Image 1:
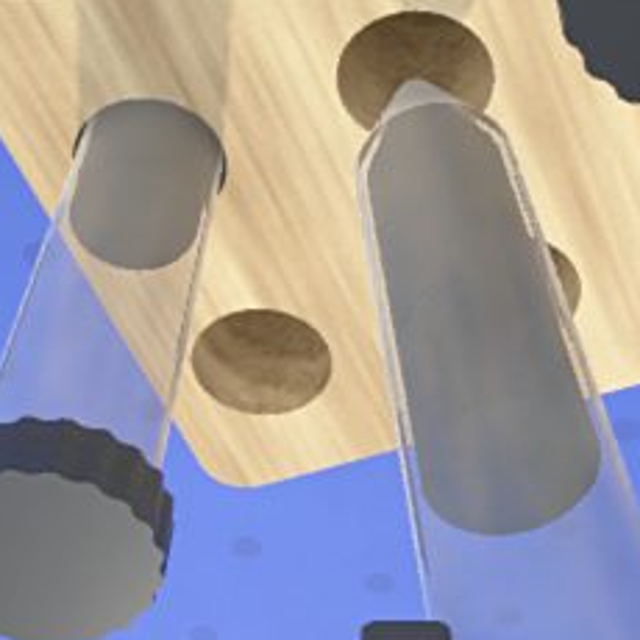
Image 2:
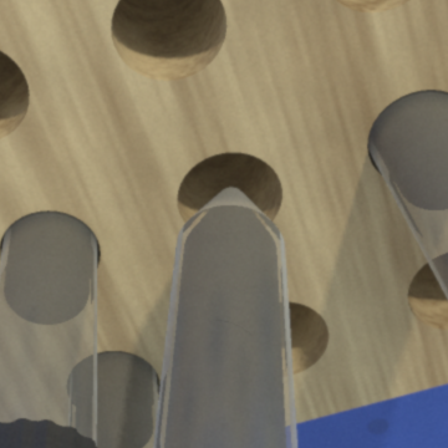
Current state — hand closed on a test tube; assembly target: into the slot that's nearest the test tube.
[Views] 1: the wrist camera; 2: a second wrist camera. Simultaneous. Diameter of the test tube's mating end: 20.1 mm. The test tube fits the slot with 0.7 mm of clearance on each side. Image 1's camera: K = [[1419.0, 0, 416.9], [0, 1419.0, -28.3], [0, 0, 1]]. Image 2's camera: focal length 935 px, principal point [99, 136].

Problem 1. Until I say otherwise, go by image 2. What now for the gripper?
Swing the test tube's back end 8° right, pivoting on its tip. Move the test tube 1.2 mm farther from the camera. Then push it straight in.
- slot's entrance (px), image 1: [415, 79]
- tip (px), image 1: [415, 95]
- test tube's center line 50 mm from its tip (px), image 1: [480, 348]
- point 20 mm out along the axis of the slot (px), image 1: [415, 166]
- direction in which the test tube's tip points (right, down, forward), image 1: [-0.14, -0.45, 0.89]
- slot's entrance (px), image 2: [229, 198]
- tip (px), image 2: [231, 197]
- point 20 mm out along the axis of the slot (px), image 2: [243, 255]
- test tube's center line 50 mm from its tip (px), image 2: [227, 371]
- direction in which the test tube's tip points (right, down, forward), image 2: [0.14, -0.48, 0.87]
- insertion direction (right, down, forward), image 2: [0.00, -0.47, 0.88]
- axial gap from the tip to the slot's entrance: 1.9 mm
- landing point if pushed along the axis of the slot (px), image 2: [230, 192]
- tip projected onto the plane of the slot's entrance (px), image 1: [415, 87]
